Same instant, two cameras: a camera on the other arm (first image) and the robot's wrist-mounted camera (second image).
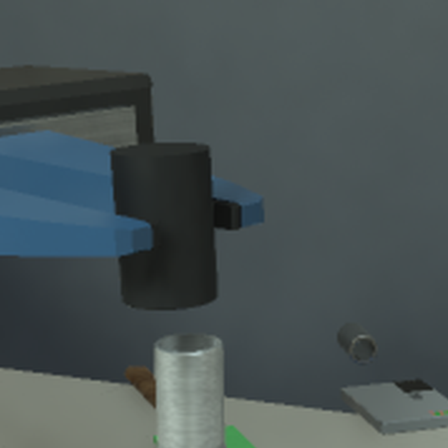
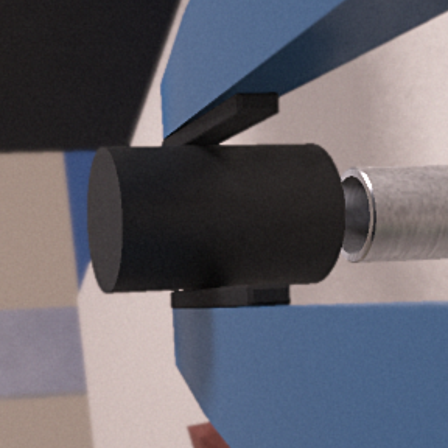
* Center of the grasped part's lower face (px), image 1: (170, 299)
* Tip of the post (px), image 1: (188, 342)
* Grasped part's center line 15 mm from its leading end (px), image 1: (164, 217)
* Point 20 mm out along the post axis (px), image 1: (185, 235)
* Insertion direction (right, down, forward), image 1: [-0.01, 0.92, 0.40]
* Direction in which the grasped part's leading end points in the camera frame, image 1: [0.03, 0.93, 0.37]
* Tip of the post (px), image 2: (351, 215)
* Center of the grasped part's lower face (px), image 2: (312, 214)
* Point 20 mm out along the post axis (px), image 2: (204, 220)
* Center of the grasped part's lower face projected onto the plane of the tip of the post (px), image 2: (367, 212)
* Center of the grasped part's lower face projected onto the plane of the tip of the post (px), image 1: (171, 337)
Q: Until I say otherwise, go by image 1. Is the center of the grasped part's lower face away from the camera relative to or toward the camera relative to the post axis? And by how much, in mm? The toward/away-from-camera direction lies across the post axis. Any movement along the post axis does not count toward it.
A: Away, 3 mm
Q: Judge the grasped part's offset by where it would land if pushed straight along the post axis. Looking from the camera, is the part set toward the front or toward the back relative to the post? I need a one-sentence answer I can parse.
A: It is set toward the back.
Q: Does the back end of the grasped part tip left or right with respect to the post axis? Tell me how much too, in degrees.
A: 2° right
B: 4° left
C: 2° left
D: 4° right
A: C
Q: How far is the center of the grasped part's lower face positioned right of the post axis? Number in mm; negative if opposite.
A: -3
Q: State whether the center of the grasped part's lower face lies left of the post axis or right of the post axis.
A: Left
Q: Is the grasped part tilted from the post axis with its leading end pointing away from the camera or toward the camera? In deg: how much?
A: Toward, 2°
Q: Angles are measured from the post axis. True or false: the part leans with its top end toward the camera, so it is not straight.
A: False
